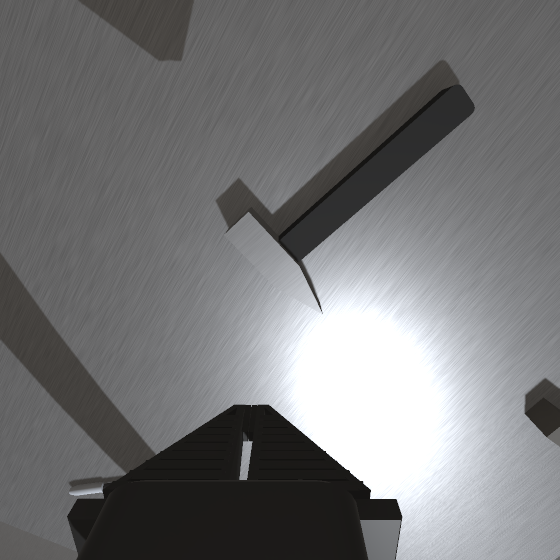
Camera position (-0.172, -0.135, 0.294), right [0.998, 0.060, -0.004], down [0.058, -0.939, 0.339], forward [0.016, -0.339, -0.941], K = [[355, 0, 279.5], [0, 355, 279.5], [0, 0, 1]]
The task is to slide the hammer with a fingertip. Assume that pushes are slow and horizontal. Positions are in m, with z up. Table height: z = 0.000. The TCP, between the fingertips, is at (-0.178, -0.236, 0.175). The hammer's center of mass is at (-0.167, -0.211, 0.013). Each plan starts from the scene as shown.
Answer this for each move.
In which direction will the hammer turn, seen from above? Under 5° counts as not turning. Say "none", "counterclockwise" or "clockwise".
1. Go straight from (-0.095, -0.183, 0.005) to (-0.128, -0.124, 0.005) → counterclockwise
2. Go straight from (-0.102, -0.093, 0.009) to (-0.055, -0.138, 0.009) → clockwise
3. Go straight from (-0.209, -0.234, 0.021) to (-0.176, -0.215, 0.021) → none
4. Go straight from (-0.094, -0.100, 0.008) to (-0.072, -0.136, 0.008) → clockwise
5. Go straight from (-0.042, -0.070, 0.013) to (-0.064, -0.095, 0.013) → none
